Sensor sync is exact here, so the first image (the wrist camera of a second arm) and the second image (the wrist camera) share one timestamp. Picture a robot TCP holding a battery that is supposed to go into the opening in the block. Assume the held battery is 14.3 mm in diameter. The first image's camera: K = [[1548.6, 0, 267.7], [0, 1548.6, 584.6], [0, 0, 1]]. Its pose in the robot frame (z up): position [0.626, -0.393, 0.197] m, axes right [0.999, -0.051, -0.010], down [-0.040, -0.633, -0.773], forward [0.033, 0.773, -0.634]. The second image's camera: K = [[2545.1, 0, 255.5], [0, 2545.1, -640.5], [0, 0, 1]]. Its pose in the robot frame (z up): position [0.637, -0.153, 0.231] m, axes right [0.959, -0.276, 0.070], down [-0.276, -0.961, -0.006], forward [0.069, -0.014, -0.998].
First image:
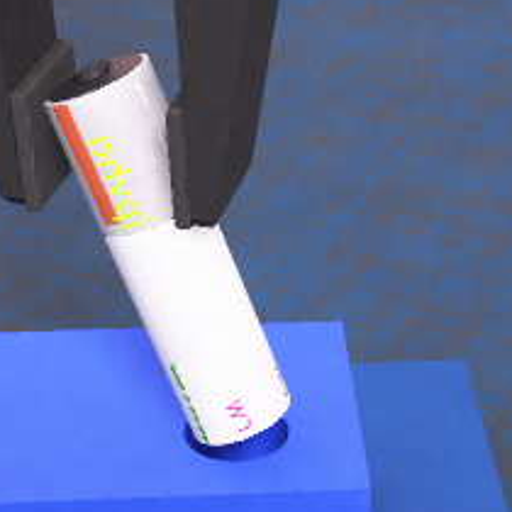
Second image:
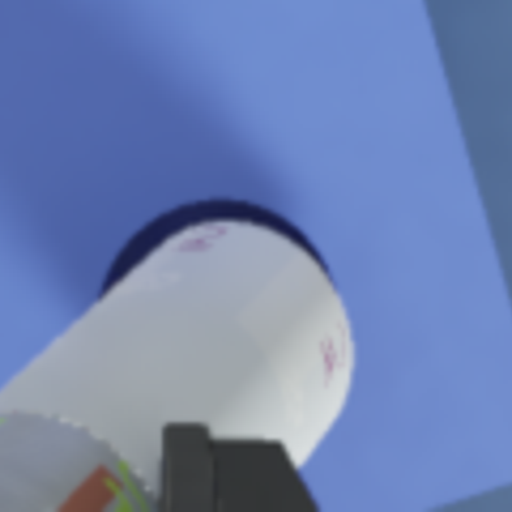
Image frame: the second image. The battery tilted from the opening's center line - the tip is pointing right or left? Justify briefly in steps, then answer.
Tip at (238, 340)
20 mm back along its center line: (122, 468)
If it were straight, that would be at (262, 485)
The difference has a component of 136.7 px left
At about 19.16 px/mm, that's 136.7 / 19.16 = 7.1 mm
Its back end leans asin(7.1 / 20) = 21° that way, so its tip points right
Answer: Right
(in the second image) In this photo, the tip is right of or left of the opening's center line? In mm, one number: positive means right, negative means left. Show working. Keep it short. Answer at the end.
Tip at (238, 340), opening at (217, 321)
Gap along the axis ≈ 2.5 mm
Pushed straight in, it lands at (236, 325)
Its miss has a component of 17.4 px right
Scale that way ≈ 16.43 px/mm
Offset = 17.4 / 16.43 = 1.1 mm
Answer: 1.1
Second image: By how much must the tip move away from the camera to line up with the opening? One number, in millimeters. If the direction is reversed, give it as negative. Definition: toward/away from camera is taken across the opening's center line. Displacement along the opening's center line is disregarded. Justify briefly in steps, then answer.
The second image: tip at (238, 340), opening at (217, 321)
The first image: tip at (243, 418), opening at (236, 431)
Let g be the gap along the axis, d the offset away from the second image's camera, and s the offset to the right in the second image
s ≈ 1.1 mm
In the second image it looks 1.3 mm out along the axis: 0.35 g + 0.94 d - 0.01 s = 1.3
In the first image it looks 1.8 mm out along the axis: 0.83 g - 0.55 d - 0.06 s = 1.8
Solving: g = 2.5 mm, d = 0.4 mm
Answer: -0.4
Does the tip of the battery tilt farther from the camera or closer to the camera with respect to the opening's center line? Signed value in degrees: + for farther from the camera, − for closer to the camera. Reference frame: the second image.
5
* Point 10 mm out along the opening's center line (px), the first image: (234, 370)
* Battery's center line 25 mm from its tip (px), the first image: (173, 258)
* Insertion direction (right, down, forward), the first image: [0.01, 0.77, 0.63]
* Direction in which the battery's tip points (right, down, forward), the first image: [0.36, 0.79, 0.50]
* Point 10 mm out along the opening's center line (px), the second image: (227, 385)
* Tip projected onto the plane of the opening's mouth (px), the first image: (243, 433)
